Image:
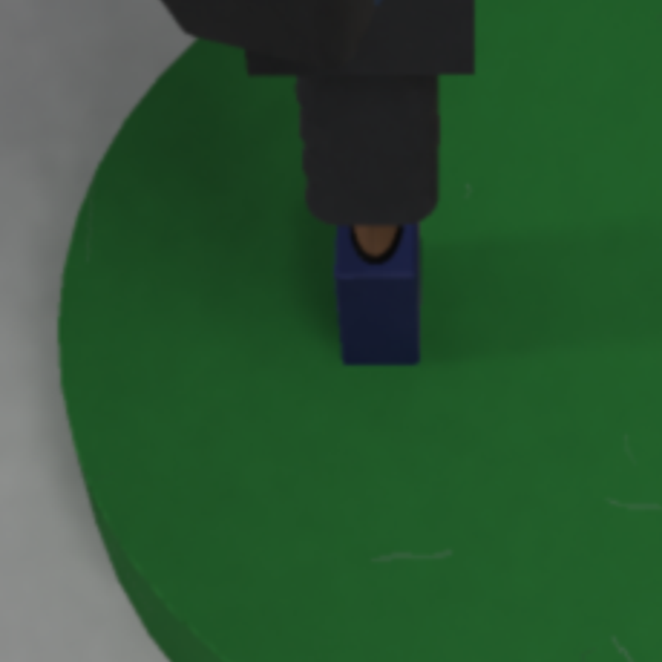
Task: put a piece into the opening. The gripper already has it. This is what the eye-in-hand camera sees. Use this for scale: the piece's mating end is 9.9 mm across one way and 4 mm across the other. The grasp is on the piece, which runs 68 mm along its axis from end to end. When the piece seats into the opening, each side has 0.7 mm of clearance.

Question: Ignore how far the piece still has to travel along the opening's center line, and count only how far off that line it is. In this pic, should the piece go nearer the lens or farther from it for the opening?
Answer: Farther

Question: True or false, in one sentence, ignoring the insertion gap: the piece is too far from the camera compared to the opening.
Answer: False, it is not too far from the camera.

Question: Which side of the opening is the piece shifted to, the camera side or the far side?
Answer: The camera side, 18 mm.
